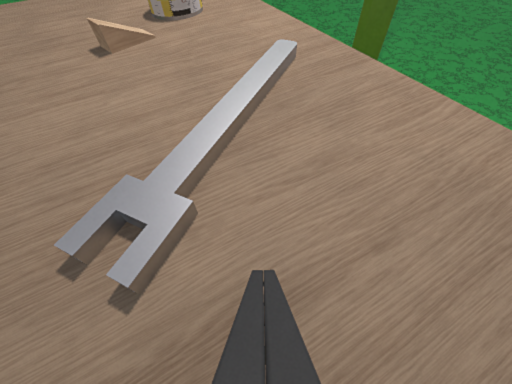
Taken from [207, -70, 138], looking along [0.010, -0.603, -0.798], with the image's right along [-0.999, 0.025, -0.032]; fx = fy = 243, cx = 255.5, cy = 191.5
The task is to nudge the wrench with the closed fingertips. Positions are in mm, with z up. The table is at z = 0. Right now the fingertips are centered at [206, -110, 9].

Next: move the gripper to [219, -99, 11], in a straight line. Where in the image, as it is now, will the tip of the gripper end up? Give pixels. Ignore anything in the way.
[237, 300]

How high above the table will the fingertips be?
11 mm

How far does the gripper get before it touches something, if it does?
All the way

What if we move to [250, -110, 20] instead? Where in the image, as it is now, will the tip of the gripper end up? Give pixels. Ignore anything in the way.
[171, 275]

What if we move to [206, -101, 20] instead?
[263, 289]

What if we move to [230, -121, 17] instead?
[217, 253]
